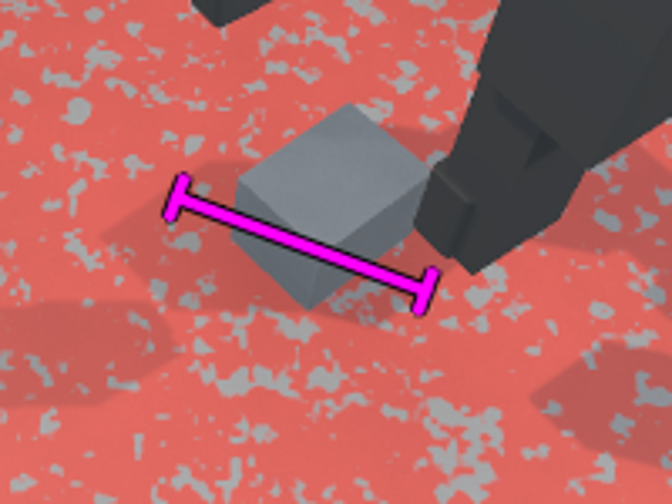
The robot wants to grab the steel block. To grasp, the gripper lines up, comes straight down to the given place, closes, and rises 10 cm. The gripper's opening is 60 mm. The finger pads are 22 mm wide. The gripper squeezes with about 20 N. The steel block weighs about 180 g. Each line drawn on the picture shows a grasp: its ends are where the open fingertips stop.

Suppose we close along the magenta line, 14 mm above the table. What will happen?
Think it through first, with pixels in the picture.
Open fingertips: (176, 197) and (425, 291)
Way in: clear.
The fingers overlap it by 10 mm from their tips.
Width at the pads: 32 mm
Once gripped, the pads press on it about 10° from head-on.
Weight: about 180 g
Center of mass: (328, 206), 12 mm horizontally from the middle of where it's gripped
The pads can hold that.
Answer: It's held firmly, and lifts cleanly.
